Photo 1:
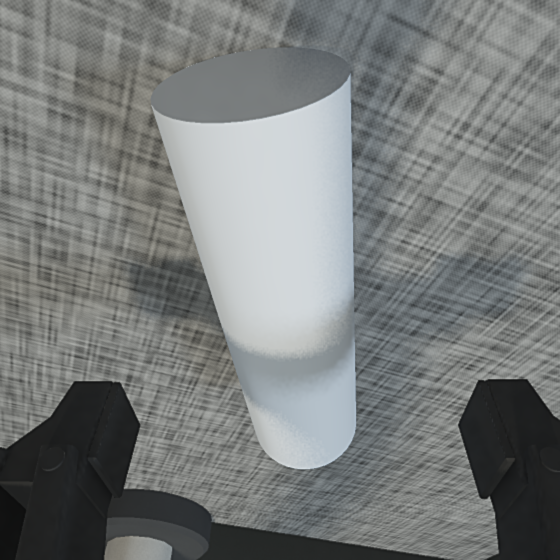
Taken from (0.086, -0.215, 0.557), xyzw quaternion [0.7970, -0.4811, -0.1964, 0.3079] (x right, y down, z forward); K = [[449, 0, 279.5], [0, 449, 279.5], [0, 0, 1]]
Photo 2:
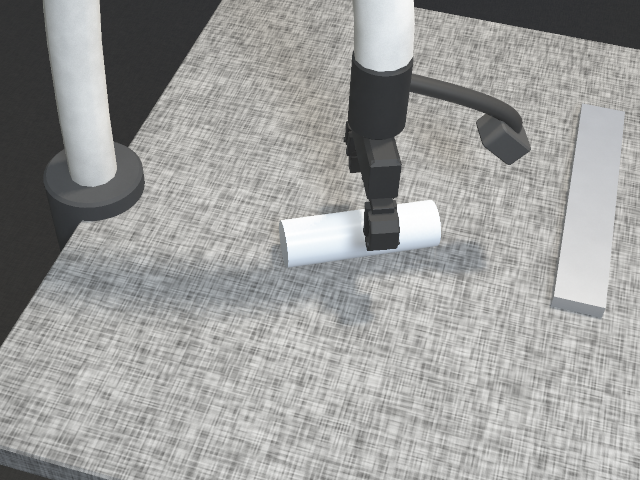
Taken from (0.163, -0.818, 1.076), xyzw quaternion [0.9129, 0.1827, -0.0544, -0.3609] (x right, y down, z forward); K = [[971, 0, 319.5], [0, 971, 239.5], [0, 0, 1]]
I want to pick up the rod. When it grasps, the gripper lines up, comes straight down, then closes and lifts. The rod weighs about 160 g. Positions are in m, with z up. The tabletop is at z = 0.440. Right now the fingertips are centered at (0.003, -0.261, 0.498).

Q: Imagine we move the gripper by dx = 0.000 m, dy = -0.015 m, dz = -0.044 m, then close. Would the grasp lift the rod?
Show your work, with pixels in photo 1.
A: Open fingertips: (211, 295) and (461, 292)
Their height above the table: 0.014 m
Way in: clear.
The fingers overlap it by 0.028 m from their tips.
Width at the pads: 0.041 m
Once gripped, the pads press on it head-on.
Weight: about 160 g
Center of mass: (286, 305), 0.003 m horizontally from the middle of where it's gripped
The pads can hold that.
Answer: Yes.

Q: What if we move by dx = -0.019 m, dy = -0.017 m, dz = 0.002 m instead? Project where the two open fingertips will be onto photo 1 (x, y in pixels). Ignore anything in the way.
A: (173, 458) and (465, 459)

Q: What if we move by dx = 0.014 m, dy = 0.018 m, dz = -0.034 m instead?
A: (111, 246) and (414, 242)

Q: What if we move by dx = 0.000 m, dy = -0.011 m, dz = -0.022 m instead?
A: (190, 347) and (475, 345)
